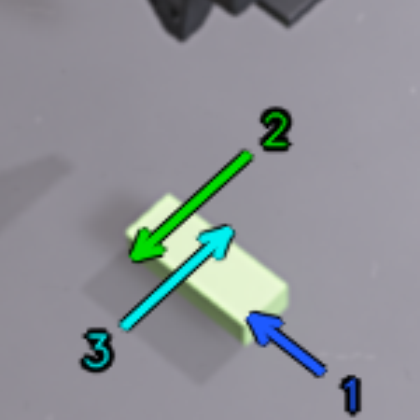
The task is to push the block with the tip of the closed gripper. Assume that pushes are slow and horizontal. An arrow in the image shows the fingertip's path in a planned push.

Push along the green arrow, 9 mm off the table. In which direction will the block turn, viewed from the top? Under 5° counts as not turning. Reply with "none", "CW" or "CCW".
CCW
